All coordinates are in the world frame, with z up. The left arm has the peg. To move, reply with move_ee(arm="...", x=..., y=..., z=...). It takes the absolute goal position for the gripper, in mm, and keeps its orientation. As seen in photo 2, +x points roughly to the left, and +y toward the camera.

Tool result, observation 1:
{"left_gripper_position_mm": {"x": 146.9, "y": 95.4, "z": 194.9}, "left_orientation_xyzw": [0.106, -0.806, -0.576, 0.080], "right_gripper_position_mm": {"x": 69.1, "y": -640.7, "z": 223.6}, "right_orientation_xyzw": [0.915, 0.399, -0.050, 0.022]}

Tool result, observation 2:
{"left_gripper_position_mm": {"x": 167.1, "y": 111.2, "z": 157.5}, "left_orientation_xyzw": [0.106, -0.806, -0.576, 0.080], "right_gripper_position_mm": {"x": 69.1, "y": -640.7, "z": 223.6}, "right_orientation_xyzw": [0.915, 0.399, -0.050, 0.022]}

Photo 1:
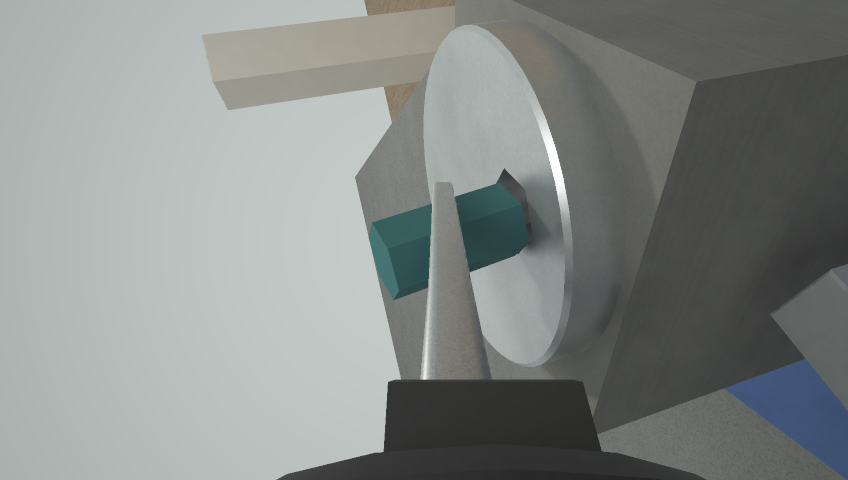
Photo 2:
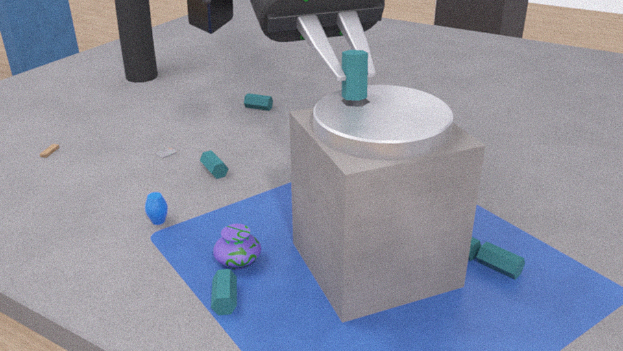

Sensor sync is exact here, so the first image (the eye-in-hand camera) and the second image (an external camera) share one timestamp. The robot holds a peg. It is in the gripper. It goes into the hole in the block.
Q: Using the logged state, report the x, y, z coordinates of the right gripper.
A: {"x": 69.1, "y": -640.7, "z": 223.6}
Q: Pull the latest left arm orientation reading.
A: [0.106, -0.806, -0.576, 0.080]
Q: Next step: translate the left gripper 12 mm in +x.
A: move_ee(arm="left", x=179.1, y=111.2, z=157.5)
